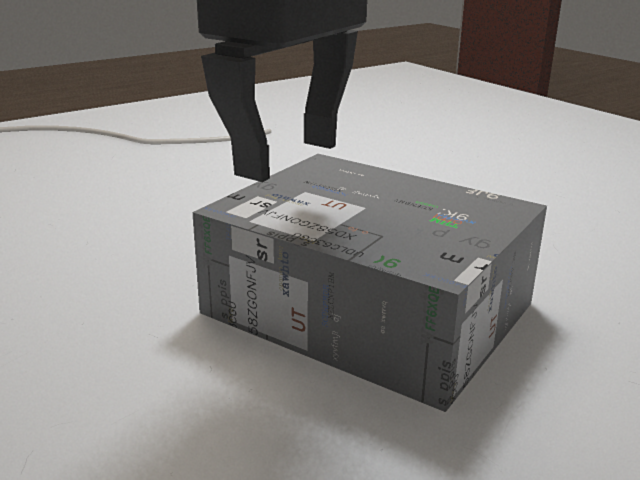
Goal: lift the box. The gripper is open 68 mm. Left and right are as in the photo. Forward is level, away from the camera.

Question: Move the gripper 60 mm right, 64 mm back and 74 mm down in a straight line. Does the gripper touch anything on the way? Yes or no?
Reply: Yes
